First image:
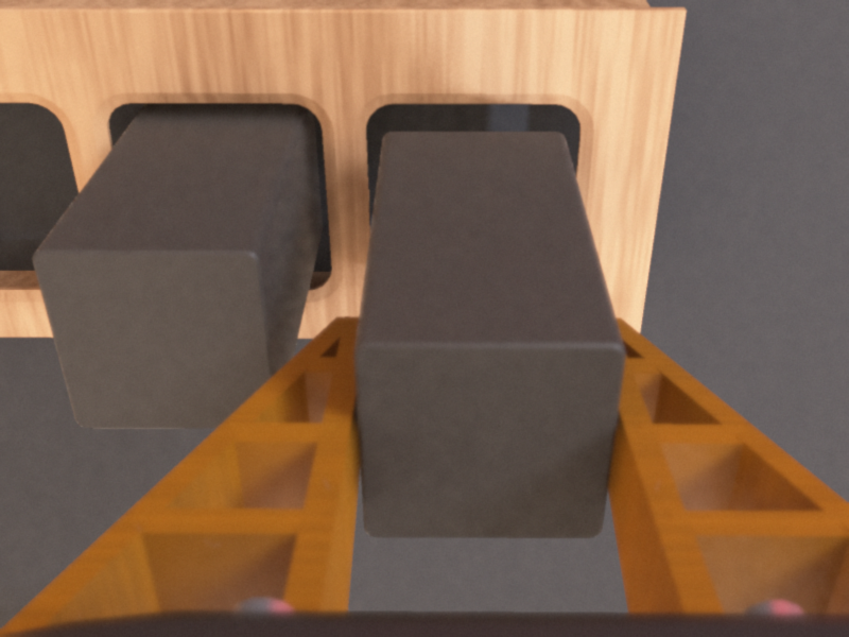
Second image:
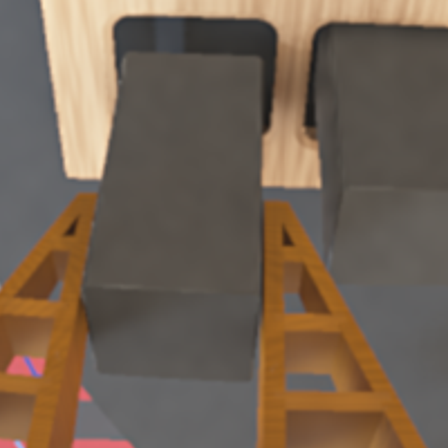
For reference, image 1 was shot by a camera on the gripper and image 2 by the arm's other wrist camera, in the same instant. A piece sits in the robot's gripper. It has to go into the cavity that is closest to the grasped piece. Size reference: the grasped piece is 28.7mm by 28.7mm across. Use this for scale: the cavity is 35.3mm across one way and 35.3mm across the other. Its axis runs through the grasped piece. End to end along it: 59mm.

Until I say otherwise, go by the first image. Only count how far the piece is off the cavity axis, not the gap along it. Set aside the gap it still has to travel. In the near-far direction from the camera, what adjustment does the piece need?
Move it farther from the camera.
